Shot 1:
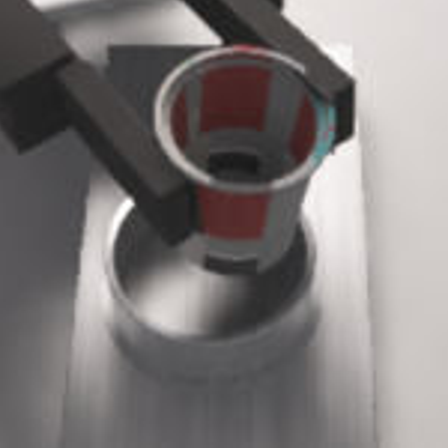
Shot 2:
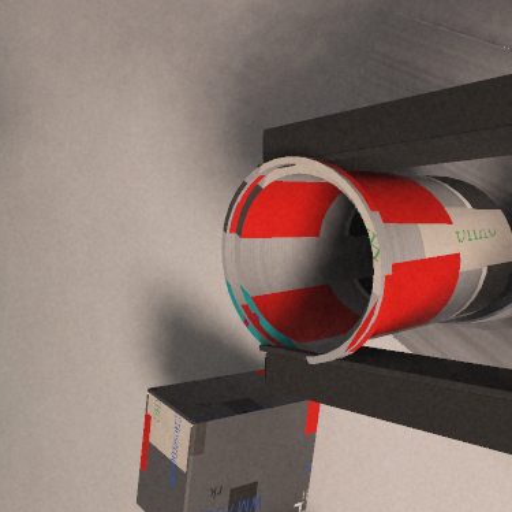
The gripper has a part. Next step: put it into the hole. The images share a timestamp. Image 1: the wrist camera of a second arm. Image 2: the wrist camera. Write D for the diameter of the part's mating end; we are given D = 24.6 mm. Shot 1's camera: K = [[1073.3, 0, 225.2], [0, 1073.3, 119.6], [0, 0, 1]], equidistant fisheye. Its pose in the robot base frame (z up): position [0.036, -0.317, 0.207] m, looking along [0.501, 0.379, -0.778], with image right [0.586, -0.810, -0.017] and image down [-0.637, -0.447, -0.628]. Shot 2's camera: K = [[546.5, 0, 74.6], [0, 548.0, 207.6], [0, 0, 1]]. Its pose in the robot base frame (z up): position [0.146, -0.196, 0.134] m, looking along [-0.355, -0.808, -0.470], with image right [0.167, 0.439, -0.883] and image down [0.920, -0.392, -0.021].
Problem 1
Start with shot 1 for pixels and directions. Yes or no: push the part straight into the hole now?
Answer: No. Tilt the part's tail end 4° left and 2° farther from the camera, pivoting on its leading end. Move the part 5 mm closer to the camera. Then guide it straight in.
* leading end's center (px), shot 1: x=232, y=221
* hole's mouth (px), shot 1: x=209, y=249
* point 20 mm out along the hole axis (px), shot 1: x=206, y=189
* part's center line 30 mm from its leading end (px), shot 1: x=243, y=130
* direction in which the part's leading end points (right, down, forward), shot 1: [-0.06, 0.60, 0.80]
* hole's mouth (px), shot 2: x=424, y=208
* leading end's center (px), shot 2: x=434, y=246
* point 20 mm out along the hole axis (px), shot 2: x=352, y=206
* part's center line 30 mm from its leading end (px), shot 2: x=308, y=257
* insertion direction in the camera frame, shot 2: [0.88, 0.02, 0.47]
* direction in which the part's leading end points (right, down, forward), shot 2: [0.91, -0.03, 0.41]
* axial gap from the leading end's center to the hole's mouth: 1 mm
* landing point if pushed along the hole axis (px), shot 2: x=438, y=246
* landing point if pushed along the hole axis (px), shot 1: x=232, y=224
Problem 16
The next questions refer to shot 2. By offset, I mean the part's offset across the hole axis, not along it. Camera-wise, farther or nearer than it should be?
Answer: Nearer
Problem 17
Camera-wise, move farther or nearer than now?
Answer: Farther
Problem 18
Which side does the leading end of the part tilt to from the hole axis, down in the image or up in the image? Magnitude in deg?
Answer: up, 3°
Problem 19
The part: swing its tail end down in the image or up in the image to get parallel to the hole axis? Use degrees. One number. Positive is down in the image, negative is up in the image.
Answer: -3
